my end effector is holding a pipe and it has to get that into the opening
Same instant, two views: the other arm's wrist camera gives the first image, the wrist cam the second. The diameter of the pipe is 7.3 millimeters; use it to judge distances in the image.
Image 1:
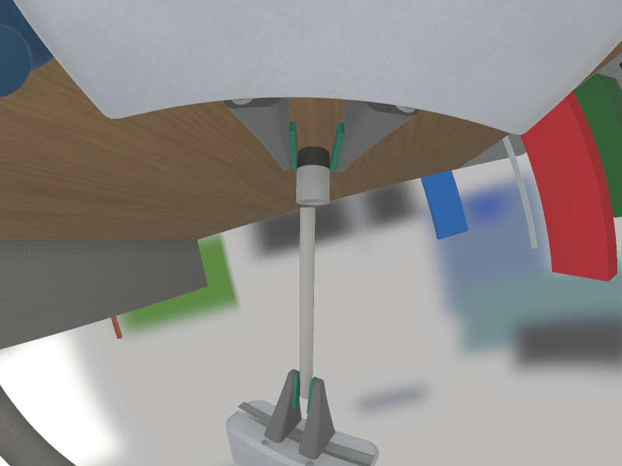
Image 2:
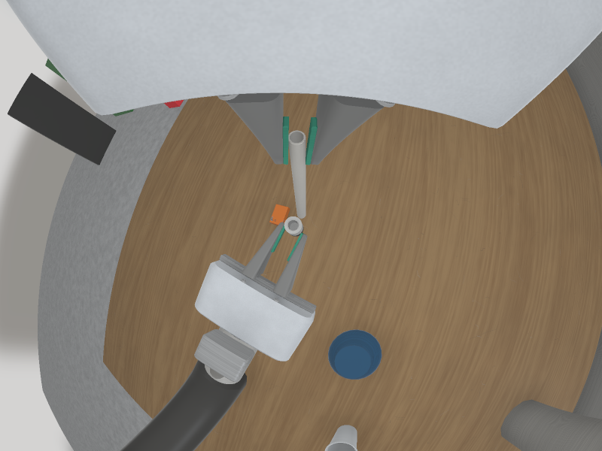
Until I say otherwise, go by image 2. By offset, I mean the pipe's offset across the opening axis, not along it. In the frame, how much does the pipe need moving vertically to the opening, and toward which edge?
8.9 mm, toward the bottom edge
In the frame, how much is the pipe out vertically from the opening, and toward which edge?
8.9 mm, toward the top edge
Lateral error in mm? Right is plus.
7.1 mm
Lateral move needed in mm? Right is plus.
-7.1 mm
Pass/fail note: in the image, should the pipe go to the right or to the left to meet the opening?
To the left
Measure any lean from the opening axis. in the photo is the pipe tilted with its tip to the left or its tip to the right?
left
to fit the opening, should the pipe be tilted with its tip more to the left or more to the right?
right
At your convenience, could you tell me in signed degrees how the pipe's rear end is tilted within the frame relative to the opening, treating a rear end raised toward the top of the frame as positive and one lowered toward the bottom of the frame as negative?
+6°
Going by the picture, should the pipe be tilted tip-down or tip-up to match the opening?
tip-up
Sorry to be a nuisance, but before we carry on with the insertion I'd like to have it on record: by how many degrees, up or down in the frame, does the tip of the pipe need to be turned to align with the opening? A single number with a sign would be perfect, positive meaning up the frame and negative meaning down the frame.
+6°
